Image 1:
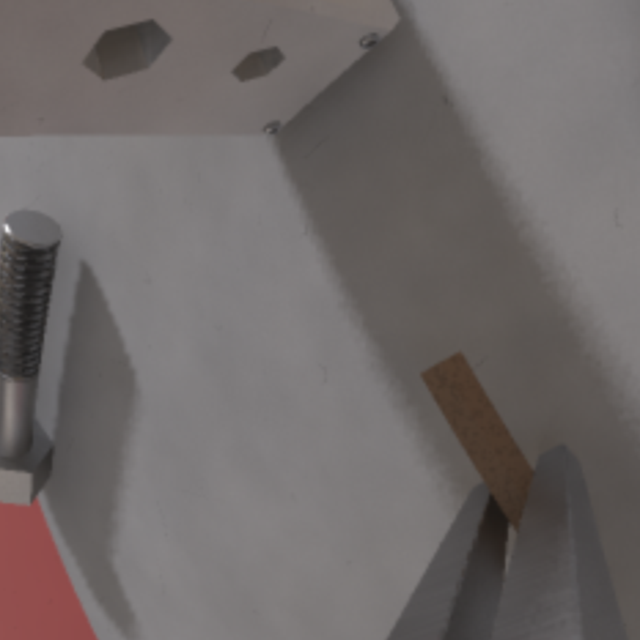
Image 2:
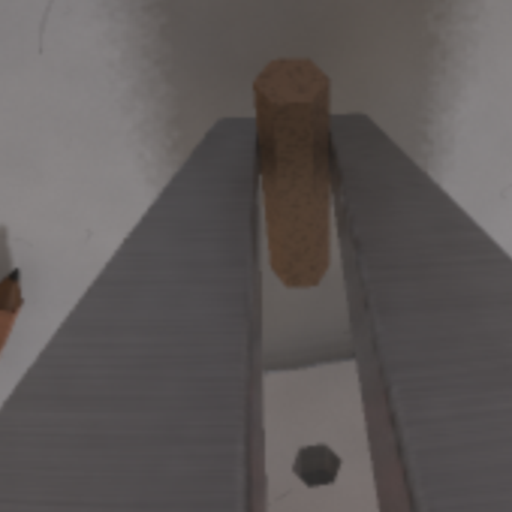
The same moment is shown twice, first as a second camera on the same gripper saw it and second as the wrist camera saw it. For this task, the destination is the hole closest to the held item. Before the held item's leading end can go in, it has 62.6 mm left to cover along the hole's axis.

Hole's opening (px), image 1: [258, 64]
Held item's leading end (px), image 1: [440, 363]
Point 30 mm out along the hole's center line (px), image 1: [321, 207]
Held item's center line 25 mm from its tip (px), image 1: [513, 484]
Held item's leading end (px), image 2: [300, 266]
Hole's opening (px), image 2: [316, 465]
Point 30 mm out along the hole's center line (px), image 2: [314, 407]
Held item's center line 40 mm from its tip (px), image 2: [291, 80]
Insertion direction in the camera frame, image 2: [-0.06, 0.73, 0.68]
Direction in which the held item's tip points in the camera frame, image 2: [-0.05, 0.74, 0.67]
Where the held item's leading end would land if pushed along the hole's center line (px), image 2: [307, 425]
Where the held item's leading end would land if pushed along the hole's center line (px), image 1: [294, 68]

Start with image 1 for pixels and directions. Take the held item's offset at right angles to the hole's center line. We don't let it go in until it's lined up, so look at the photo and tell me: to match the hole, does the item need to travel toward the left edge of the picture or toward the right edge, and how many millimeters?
Toward the left edge, 6.1 mm

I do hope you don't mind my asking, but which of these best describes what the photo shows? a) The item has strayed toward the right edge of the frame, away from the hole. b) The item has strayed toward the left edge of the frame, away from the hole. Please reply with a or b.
a

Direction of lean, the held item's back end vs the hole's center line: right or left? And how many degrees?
Right, 1°

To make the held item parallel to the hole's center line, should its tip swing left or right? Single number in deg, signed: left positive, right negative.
-1

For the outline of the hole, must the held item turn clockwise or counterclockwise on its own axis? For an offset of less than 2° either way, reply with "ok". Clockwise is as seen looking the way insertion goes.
Counterclockwise

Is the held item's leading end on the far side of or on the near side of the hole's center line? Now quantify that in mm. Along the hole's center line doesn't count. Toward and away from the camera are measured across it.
Far side, 7.8 mm

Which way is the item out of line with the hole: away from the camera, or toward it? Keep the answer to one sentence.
It is out of line away from the camera.

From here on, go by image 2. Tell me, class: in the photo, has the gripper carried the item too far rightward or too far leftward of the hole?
It has carried it too far leftward.

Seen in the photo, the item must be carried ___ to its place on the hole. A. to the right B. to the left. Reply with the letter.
A
